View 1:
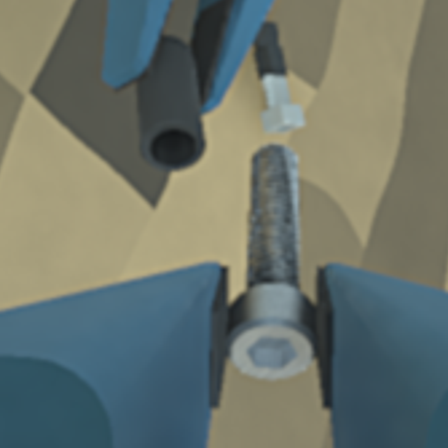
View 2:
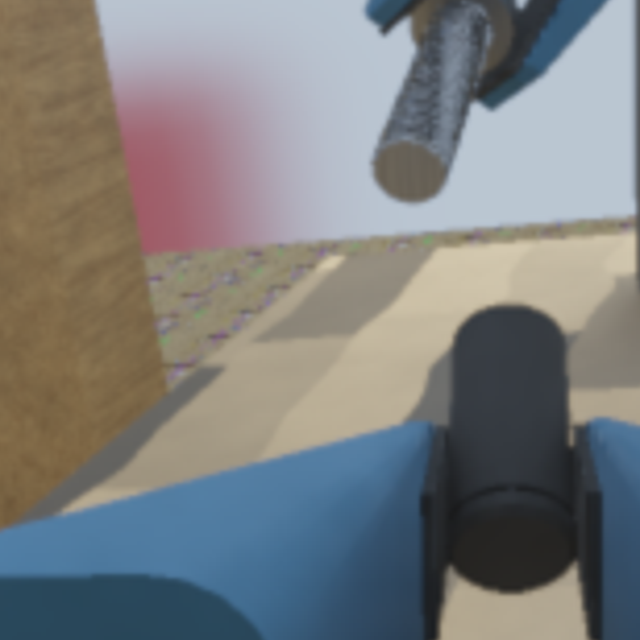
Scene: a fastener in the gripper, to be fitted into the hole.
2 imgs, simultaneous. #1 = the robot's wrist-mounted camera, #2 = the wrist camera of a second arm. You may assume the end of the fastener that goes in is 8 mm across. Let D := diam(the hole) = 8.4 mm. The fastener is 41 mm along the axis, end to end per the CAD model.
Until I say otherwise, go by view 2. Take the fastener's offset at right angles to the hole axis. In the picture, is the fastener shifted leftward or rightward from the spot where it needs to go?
It's shifted leftward.
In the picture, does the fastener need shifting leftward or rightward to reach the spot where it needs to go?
It needs shifting rightward.
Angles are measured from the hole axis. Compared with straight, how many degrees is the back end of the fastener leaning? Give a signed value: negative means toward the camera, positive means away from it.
+4°
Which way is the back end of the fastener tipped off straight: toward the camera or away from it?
The back end is tipped away from the camera.
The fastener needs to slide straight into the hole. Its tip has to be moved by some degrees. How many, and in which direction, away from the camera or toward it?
4 degrees, away from the camera.
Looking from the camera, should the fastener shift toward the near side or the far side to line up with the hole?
Far side
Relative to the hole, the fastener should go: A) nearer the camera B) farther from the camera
B
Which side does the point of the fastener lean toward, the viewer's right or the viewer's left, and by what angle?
The viewer's left, 8°
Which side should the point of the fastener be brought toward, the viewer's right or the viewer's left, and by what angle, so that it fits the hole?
The viewer's right, 8°
